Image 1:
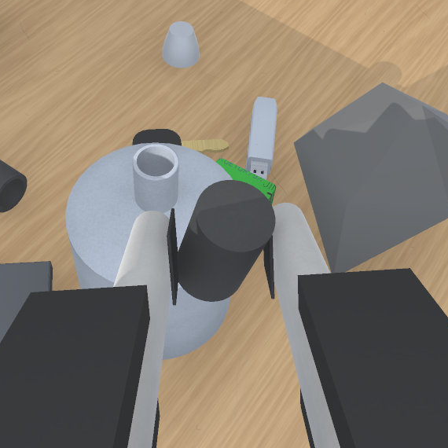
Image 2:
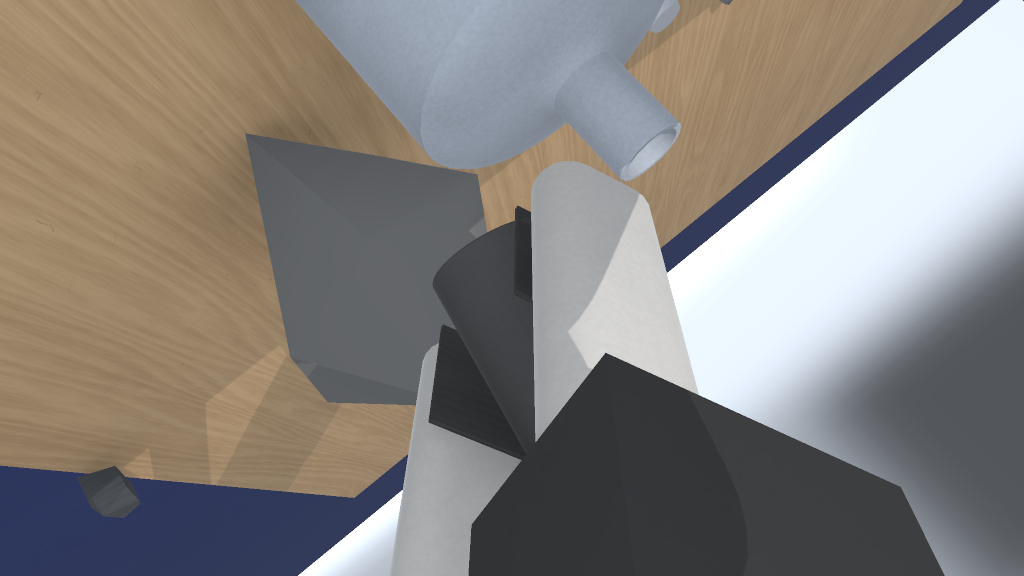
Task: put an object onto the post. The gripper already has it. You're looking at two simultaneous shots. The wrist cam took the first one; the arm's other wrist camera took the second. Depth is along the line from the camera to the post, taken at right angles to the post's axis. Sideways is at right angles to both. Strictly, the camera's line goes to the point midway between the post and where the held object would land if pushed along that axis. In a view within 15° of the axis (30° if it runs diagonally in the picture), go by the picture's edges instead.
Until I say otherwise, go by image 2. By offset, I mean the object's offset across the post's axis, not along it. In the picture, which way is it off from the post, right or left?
left
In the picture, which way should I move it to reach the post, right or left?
right
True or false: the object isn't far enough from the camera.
True
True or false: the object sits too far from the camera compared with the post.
False
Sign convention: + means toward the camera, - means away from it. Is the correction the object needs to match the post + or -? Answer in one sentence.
The correction is -.
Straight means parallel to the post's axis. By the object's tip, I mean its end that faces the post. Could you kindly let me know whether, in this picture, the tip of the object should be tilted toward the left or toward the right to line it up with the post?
The tip should be tilted toward the left.
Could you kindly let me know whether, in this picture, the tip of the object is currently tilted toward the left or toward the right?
The tip is tilted toward the right.
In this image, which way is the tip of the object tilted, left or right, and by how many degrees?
Right, 9 degrees
